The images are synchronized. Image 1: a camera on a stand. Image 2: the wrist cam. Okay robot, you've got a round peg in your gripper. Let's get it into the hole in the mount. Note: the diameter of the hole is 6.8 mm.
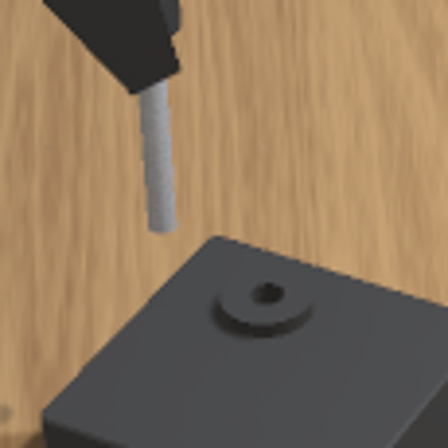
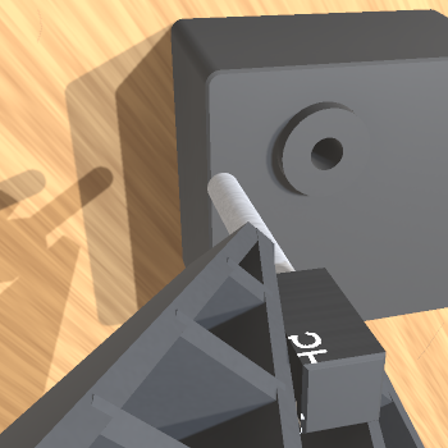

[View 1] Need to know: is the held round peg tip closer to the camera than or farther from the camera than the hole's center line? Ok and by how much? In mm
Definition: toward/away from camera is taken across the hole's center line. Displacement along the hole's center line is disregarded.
Farther, 13.4 mm
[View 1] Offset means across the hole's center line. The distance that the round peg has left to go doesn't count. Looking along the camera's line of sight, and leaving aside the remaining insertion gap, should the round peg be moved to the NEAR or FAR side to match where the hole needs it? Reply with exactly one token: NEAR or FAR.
NEAR
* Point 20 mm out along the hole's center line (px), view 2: (366, 201)
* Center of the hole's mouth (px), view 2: (327, 154)
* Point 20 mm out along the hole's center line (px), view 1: (259, 212)
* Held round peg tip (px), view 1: (162, 226)
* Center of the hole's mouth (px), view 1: (267, 294)
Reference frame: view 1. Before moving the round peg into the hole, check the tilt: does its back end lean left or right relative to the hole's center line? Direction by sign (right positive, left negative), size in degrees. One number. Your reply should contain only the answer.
2
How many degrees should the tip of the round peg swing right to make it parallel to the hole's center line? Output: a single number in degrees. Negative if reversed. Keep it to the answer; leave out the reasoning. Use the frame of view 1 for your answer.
2
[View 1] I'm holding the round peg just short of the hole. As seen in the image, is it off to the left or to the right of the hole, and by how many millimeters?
To the left, 18.8 mm
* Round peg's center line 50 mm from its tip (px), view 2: (308, 334)
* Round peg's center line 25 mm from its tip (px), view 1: (154, 113)
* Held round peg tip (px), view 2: (223, 187)
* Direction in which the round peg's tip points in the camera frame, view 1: [0.00, 0.86, 0.51]
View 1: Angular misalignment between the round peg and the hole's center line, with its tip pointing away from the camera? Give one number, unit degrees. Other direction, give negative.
-6
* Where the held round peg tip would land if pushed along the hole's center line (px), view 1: (166, 263)
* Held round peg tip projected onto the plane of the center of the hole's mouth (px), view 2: (211, 165)
